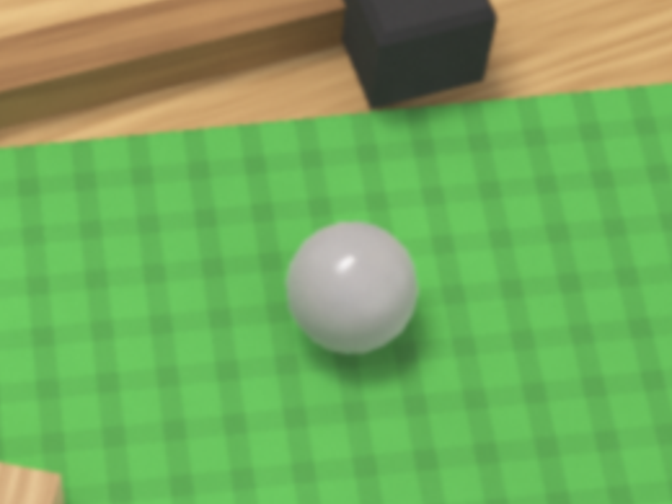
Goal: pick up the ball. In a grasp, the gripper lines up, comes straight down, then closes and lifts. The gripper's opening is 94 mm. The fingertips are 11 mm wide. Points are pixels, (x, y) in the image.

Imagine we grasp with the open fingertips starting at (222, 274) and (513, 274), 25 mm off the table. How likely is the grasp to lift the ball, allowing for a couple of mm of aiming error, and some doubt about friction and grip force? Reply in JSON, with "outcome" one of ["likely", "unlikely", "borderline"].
{"outcome": "likely"}
